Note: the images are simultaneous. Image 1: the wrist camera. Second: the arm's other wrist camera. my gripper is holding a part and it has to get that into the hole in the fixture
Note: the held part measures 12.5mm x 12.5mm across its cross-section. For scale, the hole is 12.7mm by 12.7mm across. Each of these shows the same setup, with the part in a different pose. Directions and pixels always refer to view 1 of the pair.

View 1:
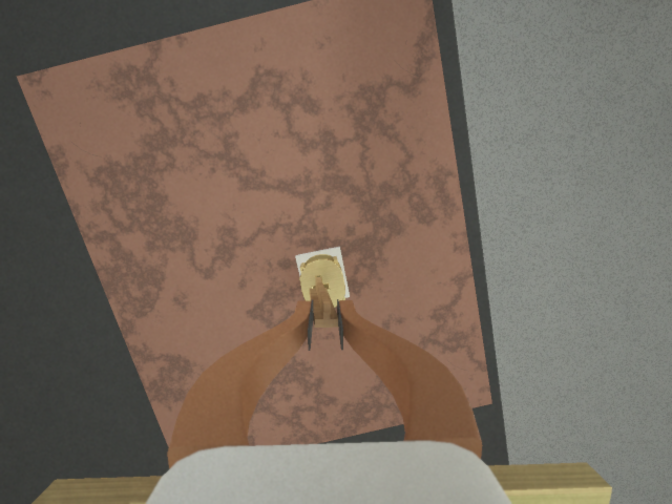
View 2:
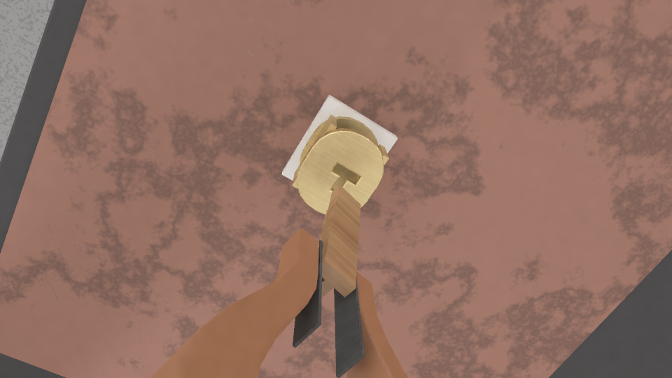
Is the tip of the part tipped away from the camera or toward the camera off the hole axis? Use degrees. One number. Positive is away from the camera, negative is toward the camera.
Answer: 2
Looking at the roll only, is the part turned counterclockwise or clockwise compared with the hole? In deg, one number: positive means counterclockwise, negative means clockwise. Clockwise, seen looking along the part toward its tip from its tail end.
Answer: -13

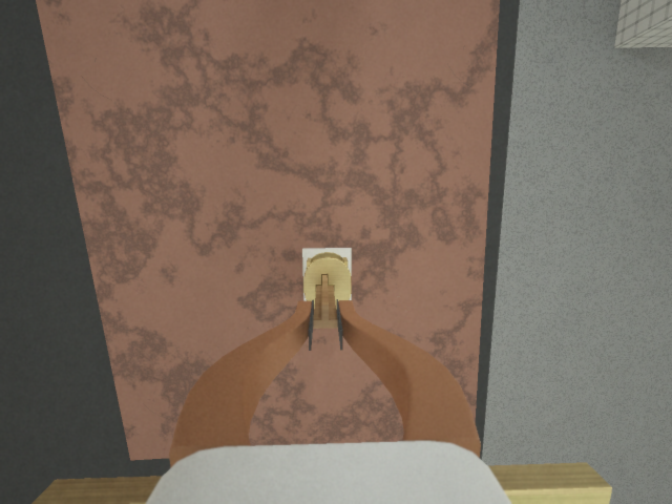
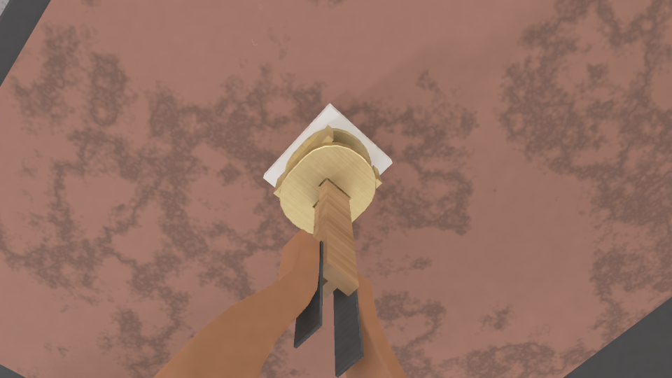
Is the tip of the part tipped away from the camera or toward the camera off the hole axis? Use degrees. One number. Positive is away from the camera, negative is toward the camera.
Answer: 0
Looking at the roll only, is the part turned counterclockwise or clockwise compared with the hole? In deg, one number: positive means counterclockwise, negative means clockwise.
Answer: 0

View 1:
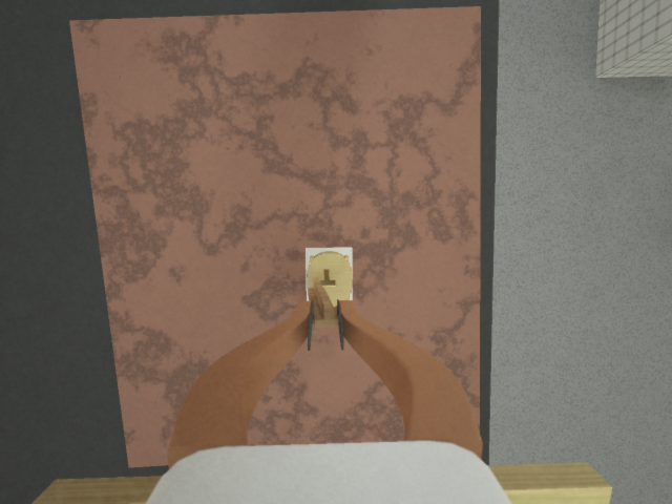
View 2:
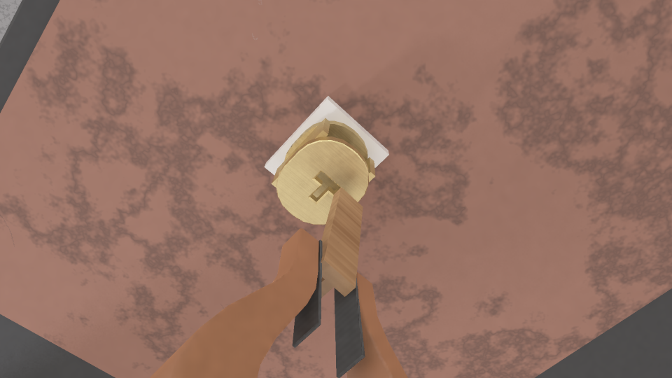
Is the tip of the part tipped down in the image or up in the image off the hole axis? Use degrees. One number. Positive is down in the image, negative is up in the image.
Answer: -3
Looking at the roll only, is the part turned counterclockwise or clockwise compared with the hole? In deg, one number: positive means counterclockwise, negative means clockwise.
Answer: 0

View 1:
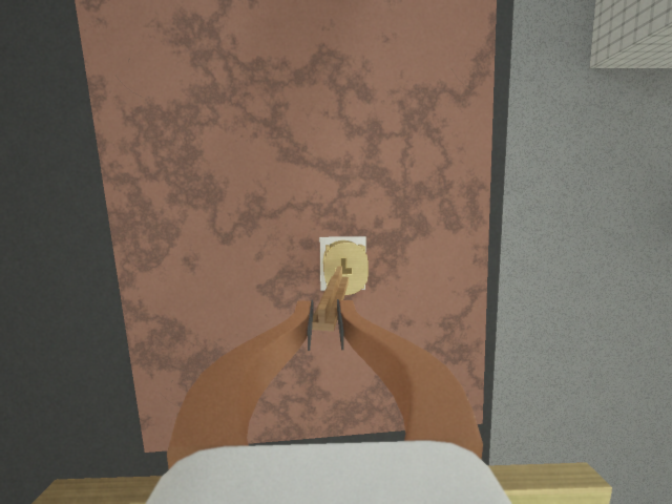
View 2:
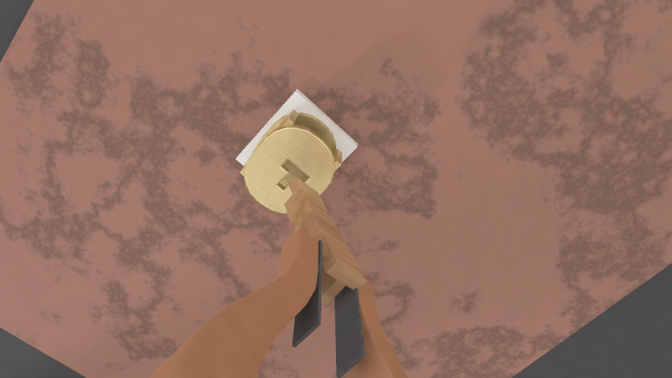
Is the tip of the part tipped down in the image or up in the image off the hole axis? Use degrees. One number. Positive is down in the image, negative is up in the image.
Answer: -11
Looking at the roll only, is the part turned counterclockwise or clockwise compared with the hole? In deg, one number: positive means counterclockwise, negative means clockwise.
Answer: 0

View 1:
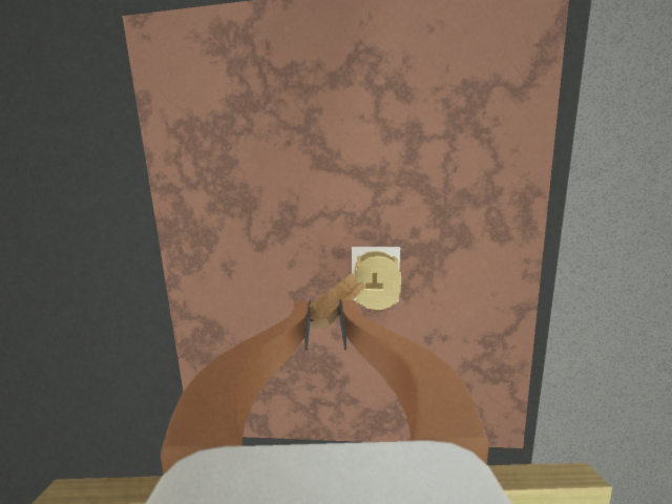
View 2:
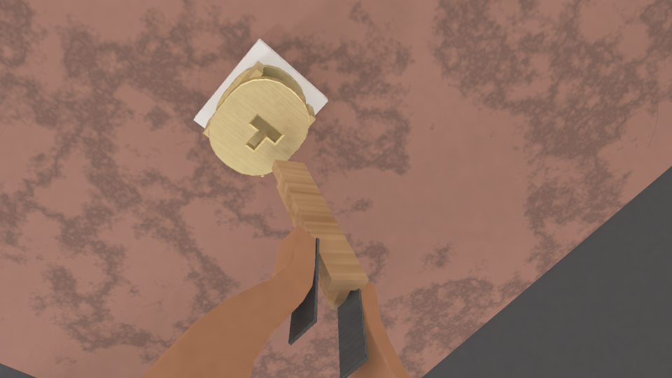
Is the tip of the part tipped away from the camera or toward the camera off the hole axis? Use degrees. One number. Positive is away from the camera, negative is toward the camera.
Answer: 0
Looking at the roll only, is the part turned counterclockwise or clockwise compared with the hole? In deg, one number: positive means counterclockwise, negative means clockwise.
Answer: 24
